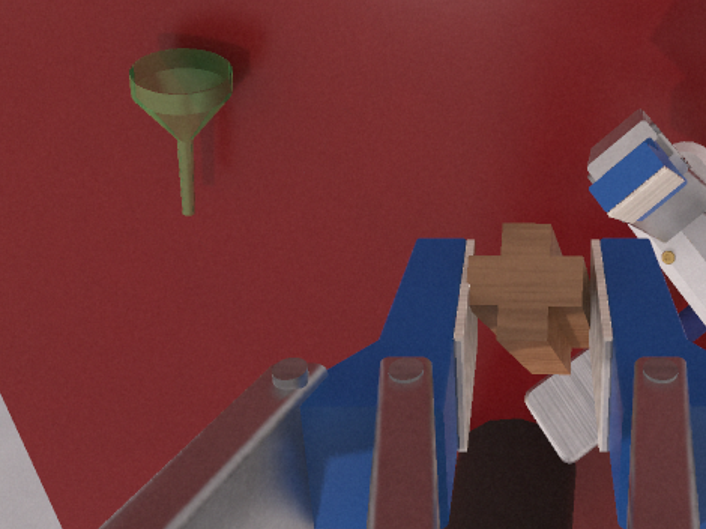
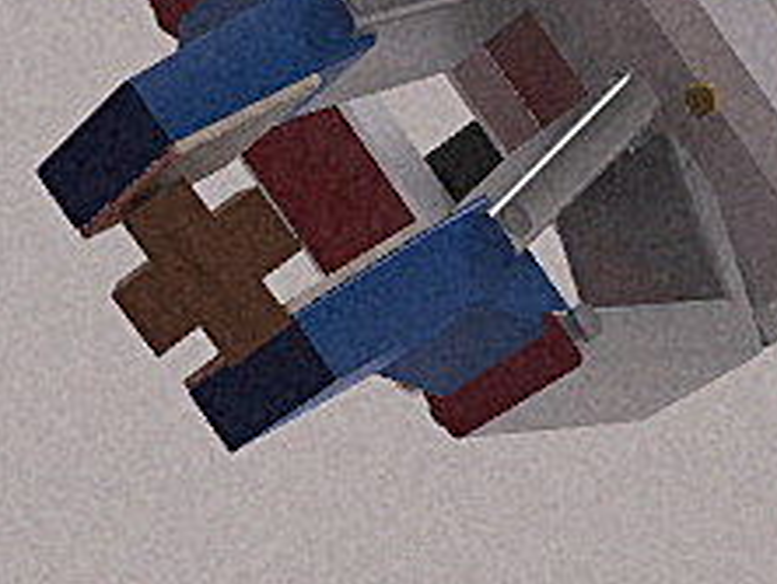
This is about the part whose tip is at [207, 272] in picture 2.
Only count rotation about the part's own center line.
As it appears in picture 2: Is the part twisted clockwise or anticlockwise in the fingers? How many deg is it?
anticlockwise, 2°
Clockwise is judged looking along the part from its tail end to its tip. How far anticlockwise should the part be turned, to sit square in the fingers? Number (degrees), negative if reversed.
2
